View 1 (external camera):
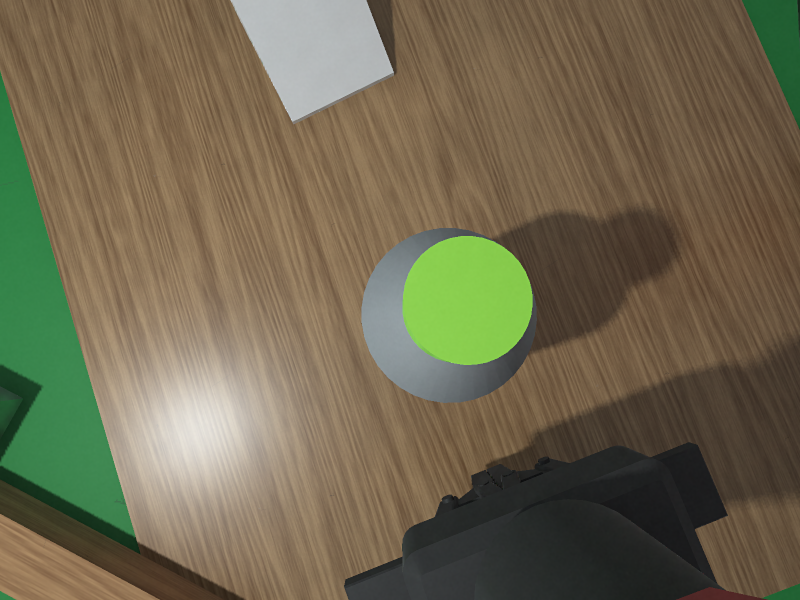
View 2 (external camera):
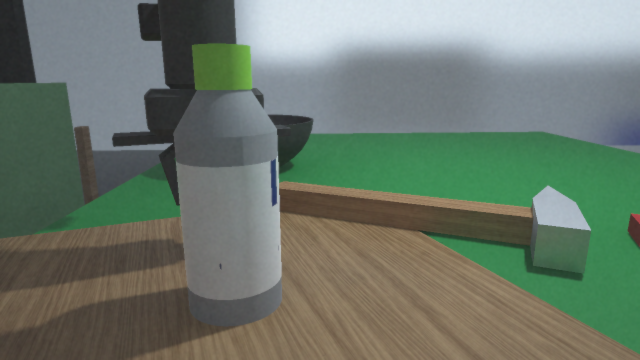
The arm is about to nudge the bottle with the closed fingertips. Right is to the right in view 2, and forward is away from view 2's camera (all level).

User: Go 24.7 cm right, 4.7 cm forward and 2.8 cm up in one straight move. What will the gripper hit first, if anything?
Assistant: Nothing
